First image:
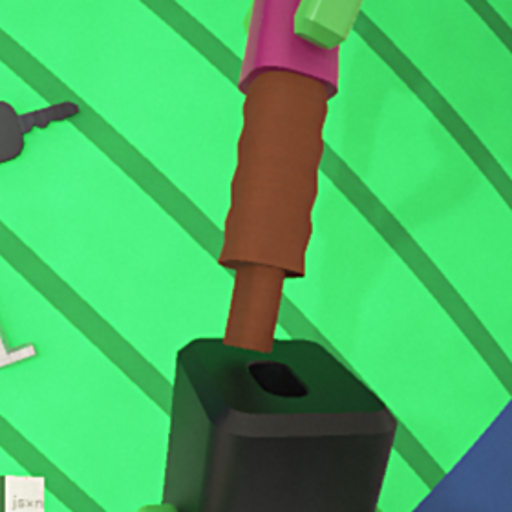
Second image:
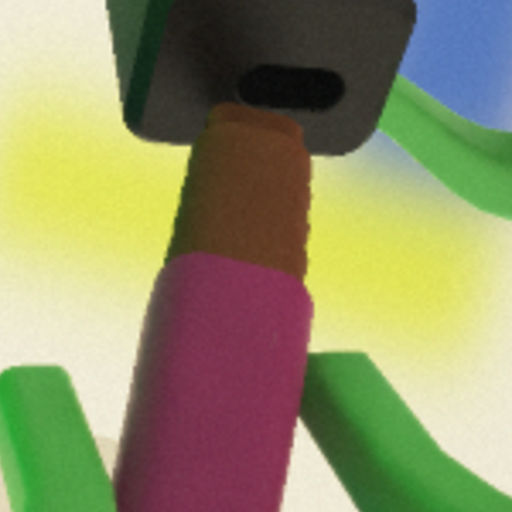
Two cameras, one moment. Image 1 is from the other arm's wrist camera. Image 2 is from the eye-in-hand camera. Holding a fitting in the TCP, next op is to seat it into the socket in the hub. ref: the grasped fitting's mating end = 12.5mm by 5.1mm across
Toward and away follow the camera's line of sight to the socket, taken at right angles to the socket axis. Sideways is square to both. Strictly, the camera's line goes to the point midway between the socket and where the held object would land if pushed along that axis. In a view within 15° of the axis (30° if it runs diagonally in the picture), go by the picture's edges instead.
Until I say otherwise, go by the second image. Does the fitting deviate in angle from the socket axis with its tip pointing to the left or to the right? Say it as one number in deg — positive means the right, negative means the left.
9
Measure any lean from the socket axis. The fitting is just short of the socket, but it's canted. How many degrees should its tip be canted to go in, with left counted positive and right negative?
+9°
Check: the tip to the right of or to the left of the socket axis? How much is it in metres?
left, 0.0057 m
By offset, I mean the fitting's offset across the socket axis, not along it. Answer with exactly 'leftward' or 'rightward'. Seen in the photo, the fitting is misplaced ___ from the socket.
leftward
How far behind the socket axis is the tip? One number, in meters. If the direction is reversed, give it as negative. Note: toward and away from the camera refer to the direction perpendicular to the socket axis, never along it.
0.0015
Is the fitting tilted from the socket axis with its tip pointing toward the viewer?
no
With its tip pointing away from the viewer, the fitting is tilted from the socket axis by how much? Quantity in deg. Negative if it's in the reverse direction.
16
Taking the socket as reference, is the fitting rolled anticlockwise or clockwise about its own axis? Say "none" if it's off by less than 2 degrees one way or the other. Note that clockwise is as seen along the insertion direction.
none
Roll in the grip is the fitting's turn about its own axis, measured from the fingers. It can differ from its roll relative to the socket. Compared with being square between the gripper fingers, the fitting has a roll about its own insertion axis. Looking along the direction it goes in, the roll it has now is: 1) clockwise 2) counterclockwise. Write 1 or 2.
1
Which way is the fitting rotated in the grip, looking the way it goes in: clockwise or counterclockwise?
clockwise
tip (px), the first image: (245, 348)
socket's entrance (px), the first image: (277, 377)
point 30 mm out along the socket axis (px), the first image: (299, 169)
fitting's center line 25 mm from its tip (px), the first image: (273, 186)
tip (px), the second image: (254, 126)
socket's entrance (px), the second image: (291, 89)
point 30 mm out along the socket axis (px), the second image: (342, 263)
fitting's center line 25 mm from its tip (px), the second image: (240, 232)
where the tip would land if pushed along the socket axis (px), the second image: (250, 111)
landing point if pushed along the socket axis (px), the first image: (243, 366)
